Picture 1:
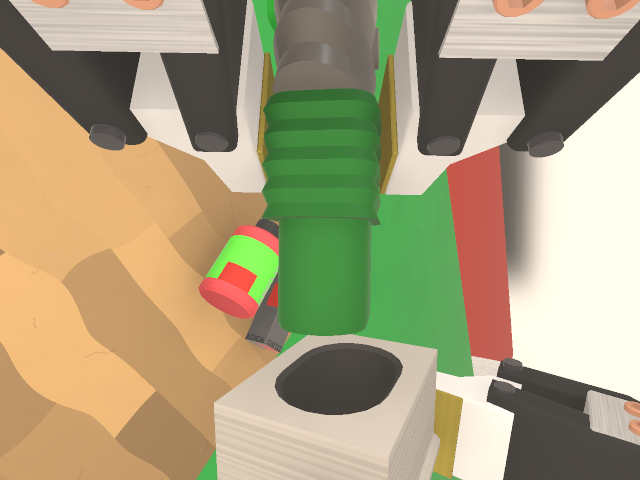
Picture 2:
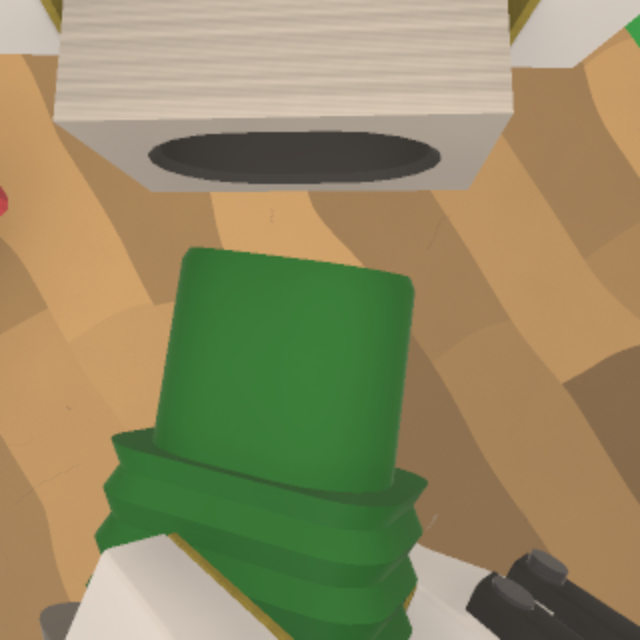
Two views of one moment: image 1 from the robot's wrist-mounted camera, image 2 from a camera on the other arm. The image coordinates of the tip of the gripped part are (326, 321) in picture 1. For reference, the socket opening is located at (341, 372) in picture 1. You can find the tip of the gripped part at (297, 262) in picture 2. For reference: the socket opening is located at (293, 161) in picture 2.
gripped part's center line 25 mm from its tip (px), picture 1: (328, 196)
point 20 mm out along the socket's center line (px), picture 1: (342, 275)
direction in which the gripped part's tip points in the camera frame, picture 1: [-0.01, 1.00, 0.01]
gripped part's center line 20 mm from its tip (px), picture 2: (270, 458)
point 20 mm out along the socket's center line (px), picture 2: (290, 357)
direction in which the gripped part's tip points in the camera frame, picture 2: [0.14, -0.98, 0.16]
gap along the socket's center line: 10.3 mm
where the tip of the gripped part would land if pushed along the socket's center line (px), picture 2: (298, 168)
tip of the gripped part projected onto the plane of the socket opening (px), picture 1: (326, 369)

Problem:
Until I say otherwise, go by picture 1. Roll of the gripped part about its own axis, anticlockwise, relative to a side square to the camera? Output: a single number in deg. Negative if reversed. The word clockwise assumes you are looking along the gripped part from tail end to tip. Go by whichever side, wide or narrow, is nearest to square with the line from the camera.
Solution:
-9

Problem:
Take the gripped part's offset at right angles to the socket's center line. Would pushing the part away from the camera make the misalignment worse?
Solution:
Yes

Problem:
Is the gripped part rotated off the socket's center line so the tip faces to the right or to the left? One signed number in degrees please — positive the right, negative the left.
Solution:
-1

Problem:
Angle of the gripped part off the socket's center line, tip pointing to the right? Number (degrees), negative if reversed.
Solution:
-1

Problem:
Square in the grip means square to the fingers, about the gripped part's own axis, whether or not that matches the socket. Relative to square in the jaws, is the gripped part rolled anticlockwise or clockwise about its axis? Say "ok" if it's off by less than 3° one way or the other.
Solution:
clockwise

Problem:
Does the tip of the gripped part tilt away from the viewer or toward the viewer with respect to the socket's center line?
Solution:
toward

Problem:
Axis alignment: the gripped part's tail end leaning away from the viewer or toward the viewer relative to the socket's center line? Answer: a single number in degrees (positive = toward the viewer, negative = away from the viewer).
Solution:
-8

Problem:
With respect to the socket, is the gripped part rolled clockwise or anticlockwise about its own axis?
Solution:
anticlockwise

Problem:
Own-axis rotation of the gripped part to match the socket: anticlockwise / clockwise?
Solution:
clockwise

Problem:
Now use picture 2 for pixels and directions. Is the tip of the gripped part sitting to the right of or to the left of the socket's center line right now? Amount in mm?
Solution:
0.6 mm right

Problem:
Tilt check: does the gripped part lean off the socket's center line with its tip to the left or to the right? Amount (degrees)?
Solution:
7° right

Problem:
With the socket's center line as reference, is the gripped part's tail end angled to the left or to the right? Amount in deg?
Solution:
7° left
